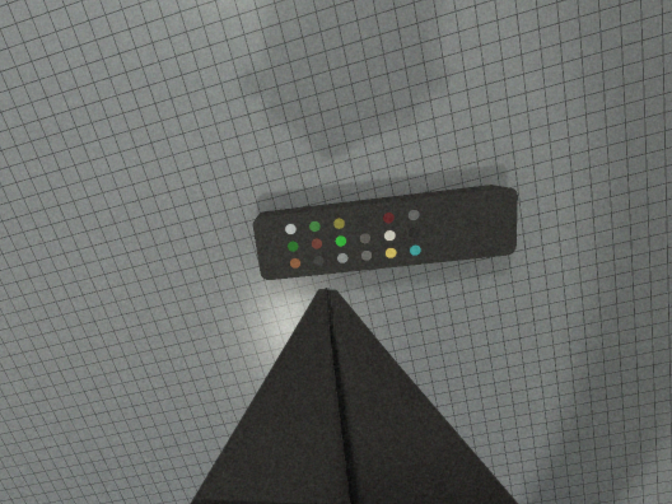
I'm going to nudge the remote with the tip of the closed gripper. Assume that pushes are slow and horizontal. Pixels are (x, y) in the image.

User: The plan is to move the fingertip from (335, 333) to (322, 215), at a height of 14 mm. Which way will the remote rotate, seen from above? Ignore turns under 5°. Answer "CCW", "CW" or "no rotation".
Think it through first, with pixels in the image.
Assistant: In the image, it goes mostly up.
The center of mass is at (379, 232).
The push's line passes left of the center of mass.
Pushing up, left of the center of mass, turns it clockwise.
Answer: CW
